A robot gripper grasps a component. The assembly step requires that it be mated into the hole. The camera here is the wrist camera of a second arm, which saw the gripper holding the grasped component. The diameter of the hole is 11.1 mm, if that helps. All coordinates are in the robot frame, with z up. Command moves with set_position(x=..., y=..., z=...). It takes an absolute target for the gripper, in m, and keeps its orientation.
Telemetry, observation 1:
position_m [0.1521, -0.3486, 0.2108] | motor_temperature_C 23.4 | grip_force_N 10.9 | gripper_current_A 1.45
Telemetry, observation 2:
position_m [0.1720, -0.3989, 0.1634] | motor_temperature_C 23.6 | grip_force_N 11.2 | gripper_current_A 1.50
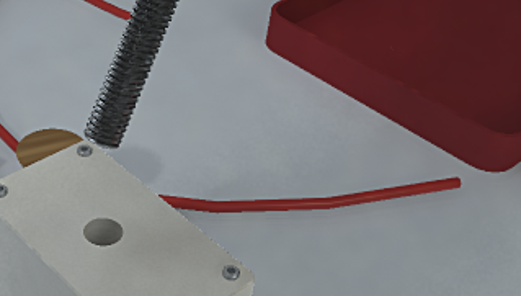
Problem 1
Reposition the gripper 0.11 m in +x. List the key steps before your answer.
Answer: Now at [0.1720, -0.3989, 0.1634]
Move by [0.1100, 0.0000, 0.0000]
x: 0.1720 + 0.1100 = 0.2820
y: -0.3989 + 0.0000 = -0.3989
z: 0.1634 + 0.0000 = 0.1634
So: set_position(x=0.2820, y=-0.3989, z=0.1634)
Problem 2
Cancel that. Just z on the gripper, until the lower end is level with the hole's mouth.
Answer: set_position(x=0.1720, y=-0.3989, z=0.1326)
